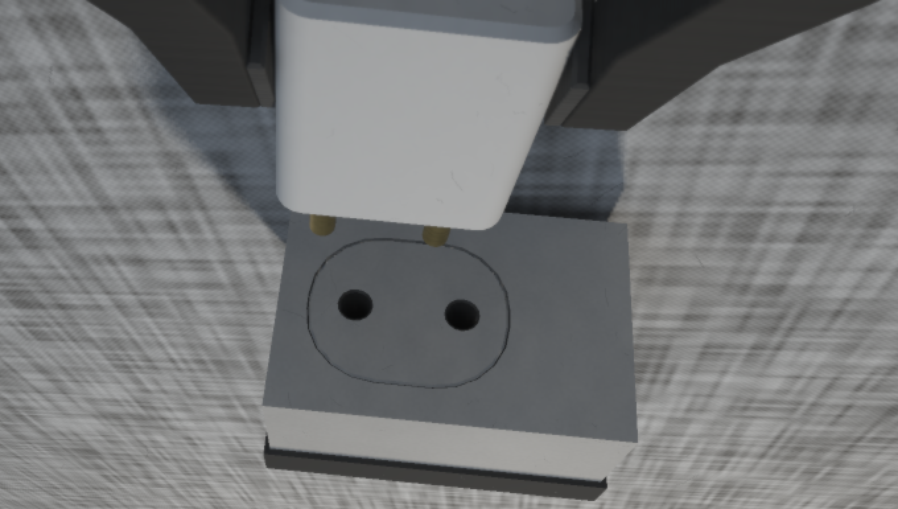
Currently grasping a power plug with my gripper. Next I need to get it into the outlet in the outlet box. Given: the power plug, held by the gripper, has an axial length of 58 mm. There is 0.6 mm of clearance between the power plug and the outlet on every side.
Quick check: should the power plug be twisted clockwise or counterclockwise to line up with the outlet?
clockwise
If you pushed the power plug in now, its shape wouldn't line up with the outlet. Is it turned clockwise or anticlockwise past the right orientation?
It's turned anticlockwise past it.
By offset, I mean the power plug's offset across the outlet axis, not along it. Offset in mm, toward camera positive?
-7.2 mm
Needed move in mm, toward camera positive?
7.2 mm
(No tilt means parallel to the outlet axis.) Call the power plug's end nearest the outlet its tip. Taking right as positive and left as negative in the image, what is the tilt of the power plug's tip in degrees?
-3°
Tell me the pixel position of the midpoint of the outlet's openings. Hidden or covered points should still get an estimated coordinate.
(408, 309)
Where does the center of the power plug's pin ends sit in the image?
(378, 231)
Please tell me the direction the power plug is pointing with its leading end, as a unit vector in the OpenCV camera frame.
[-0.07, 0.43, 0.90]
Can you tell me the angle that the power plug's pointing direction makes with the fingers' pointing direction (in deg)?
23
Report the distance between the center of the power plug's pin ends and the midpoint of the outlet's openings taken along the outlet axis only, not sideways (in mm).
13.0
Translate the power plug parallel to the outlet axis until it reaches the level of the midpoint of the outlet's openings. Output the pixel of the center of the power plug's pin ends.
(375, 270)
